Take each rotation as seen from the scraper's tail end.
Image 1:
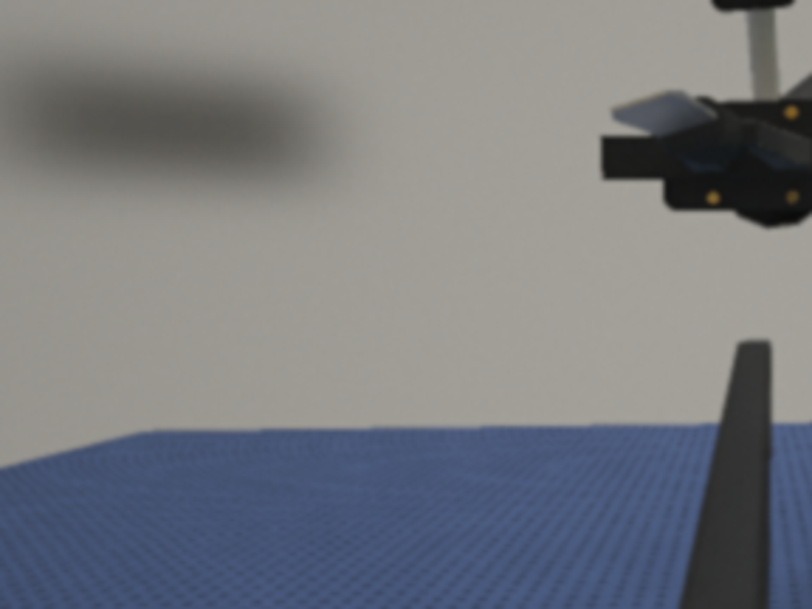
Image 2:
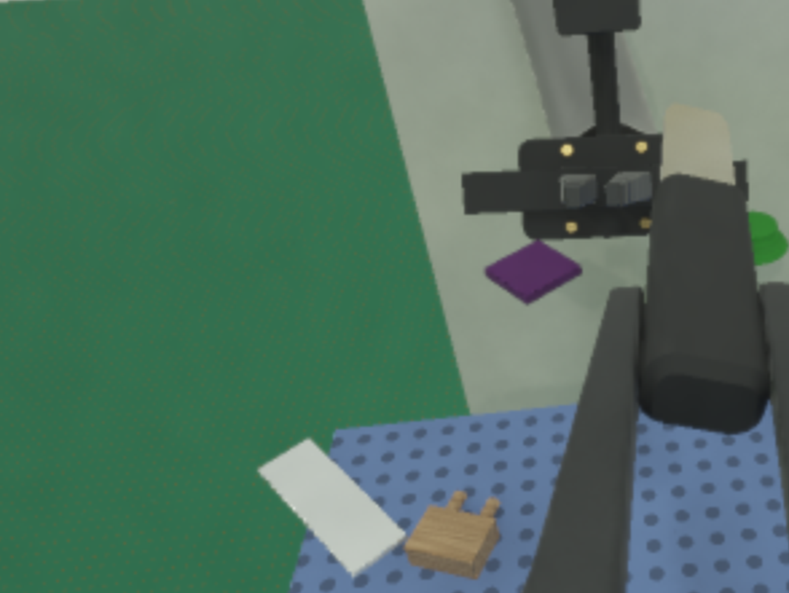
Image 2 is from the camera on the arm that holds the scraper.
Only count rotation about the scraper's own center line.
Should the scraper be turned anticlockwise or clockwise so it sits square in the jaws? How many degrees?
15° anticlockwise
